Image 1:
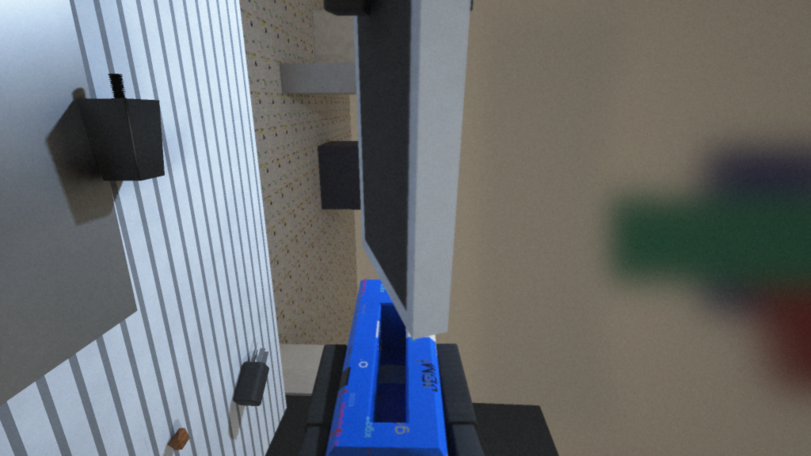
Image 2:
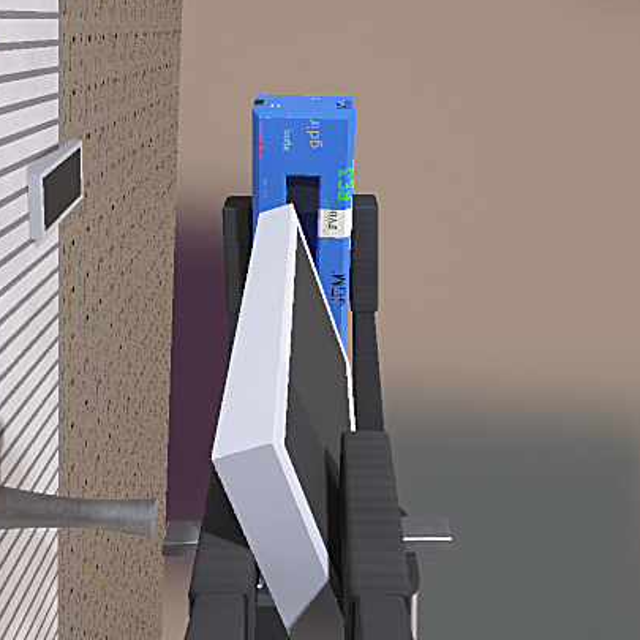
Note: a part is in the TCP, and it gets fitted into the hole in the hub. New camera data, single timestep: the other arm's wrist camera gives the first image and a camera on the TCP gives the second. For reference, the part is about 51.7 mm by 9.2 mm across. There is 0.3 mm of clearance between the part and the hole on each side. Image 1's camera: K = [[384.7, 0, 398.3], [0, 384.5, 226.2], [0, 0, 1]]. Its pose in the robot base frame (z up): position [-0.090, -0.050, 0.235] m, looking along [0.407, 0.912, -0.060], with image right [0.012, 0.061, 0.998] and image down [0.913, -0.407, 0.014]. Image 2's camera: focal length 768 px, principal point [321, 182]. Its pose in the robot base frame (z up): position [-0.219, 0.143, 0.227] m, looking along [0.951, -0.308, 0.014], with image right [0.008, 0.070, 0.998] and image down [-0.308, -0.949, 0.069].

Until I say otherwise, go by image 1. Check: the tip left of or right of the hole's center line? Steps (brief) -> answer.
Tip at [397, 281], hole at [391, 351]
Gap along the axis ≈ 25.8 mm
Pushed straight in, it lands at [396, 348]
Its miss has a component of 5.8 px right
Scale that way ≈ 3.05 px/mm
Offset = 5.8 / 3.05 = 1.9 mm
So: Right
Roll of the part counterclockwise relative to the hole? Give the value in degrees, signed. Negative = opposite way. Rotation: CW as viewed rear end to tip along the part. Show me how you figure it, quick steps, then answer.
Across its tip, its midline runs from [382, 284] to [411, 279]
Matched to the hole, that would run from [382, 281] to [412, 281]
So it's rolled about 19° counterclockwise
So: 19
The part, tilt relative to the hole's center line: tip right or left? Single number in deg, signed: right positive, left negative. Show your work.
Tip at [397, 281]
50 mm back along its center line: [397, 109]
If it were straight, that would be at [397, 109]
The difference has a component of 0.0 px right
At about 4.02 px/mm, that's 0.0 / 4.02 = 0.0 mm
Its rear end leans asin(0.0 / 50) = 0° that way
So: 0
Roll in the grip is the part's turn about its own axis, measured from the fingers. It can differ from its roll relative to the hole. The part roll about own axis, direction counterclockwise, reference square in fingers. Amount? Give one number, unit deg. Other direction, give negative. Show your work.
Across its tip, its midline runs from [382, 284] to [411, 279]
Square in the fingers, that would run from [382, 281] to [412, 281]
So it's rolled about 19° counterclockwise
So: 19
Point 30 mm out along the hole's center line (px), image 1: [390, 271]
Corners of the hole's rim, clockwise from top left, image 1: [380, 303], [406, 304], [406, 421], [369, 420]
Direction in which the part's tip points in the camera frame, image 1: [0.00, 0.91, 0.41]
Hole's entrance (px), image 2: [301, 258]
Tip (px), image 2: [306, 292]
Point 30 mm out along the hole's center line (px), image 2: [299, 303]
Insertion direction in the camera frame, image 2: [-0.01, -0.31, 0.95]
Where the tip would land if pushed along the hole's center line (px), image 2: [307, 254]
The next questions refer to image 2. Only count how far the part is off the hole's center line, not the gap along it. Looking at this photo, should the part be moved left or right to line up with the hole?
It should be moved left.
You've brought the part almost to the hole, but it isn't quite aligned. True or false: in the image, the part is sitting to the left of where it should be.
False
